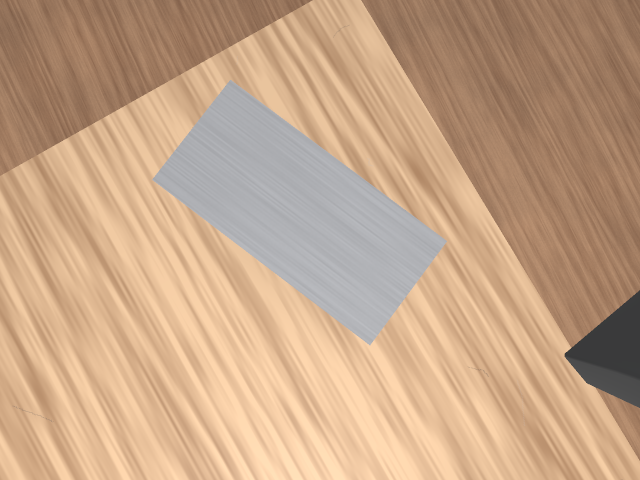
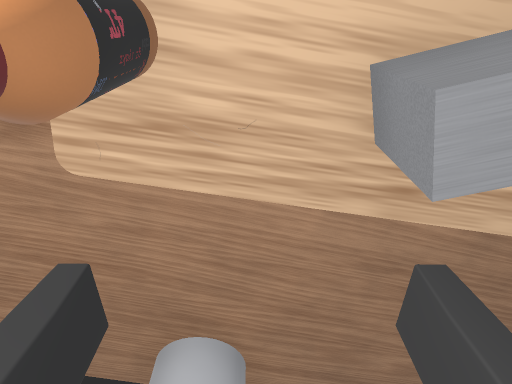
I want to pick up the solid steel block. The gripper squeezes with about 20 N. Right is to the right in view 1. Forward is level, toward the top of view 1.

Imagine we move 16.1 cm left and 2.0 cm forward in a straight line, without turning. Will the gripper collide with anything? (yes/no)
no
